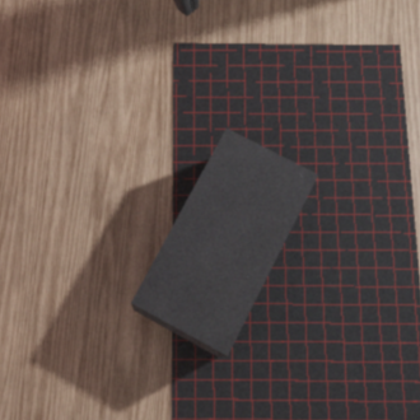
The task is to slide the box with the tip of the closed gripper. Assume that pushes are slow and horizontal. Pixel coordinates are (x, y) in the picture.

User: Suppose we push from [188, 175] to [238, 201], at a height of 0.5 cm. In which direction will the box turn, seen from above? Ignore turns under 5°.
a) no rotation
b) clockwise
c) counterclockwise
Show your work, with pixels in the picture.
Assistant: In the picture, it goes mostly right.
The center of mass is at [222, 245]. Projected to the push's height, it's at [218, 252].
The push's line passes above the center of mass.
Pushing right, above the center of mass, turns it clockwise.
Answer: b
